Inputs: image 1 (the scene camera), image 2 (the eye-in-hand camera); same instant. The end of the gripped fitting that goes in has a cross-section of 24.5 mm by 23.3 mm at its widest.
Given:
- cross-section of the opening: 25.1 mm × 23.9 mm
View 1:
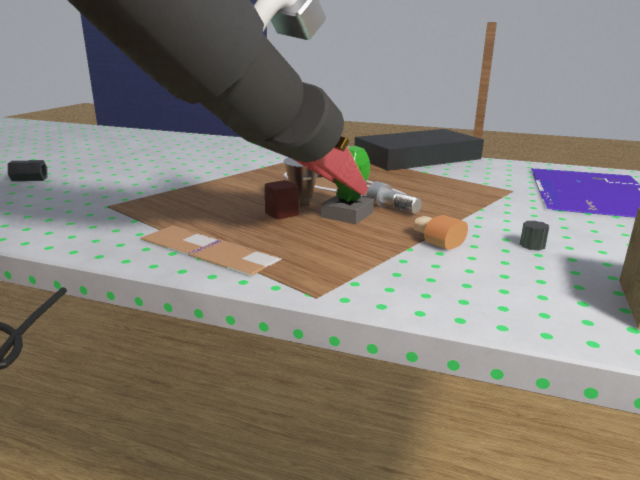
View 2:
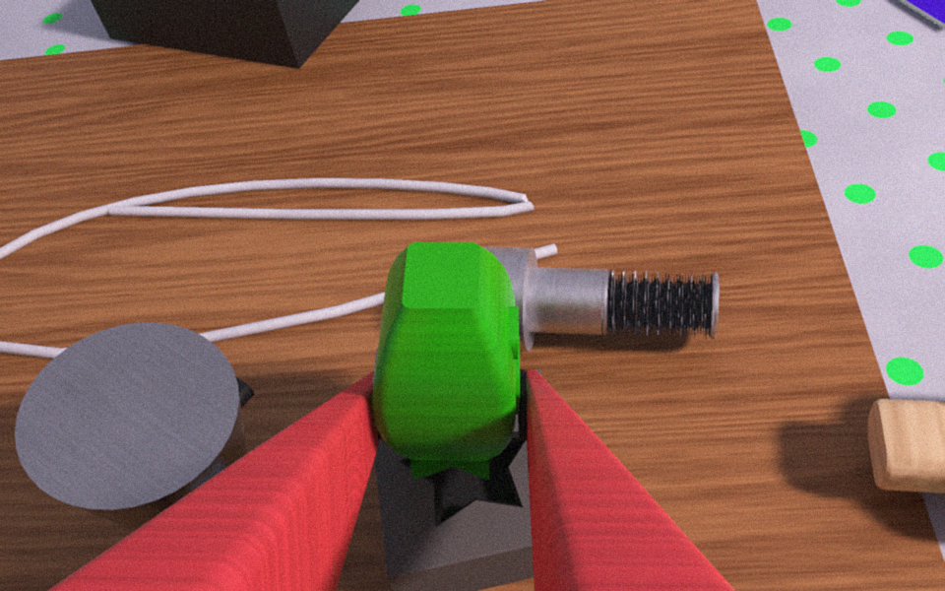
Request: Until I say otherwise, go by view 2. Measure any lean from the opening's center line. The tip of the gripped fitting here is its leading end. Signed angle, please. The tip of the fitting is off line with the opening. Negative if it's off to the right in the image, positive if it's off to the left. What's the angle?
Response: 7°
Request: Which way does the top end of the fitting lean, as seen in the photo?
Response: Right
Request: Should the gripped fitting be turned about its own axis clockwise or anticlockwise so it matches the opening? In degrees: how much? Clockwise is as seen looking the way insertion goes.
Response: 11 degrees anticlockwise
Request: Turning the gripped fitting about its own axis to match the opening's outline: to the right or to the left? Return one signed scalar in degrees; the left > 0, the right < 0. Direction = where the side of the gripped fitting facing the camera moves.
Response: -11
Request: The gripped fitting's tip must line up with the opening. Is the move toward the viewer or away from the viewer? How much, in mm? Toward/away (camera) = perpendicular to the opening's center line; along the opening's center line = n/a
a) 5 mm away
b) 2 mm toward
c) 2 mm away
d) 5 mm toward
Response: d
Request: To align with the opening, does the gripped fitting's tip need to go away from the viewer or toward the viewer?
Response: toward
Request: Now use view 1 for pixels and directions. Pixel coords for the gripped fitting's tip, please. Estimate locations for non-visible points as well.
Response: (347, 198)
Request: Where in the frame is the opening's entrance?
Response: (347, 201)
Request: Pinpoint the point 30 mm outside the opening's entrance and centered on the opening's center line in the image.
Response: (348, 171)
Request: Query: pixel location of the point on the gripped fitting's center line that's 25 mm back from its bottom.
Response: (351, 174)
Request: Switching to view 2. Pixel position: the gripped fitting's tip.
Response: (453, 445)
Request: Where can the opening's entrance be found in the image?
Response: (469, 464)
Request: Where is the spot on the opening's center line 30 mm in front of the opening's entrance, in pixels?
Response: (445, 380)
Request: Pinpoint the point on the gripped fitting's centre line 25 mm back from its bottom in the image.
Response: (448, 372)
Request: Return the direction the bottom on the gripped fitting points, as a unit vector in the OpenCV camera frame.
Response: [0.01, 0.67, 0.74]
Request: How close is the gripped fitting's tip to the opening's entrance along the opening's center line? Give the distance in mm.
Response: 1 mm
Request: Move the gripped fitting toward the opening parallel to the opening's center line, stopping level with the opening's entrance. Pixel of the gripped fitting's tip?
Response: (454, 448)
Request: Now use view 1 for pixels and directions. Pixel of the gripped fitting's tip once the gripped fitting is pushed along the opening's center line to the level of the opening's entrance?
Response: (347, 199)
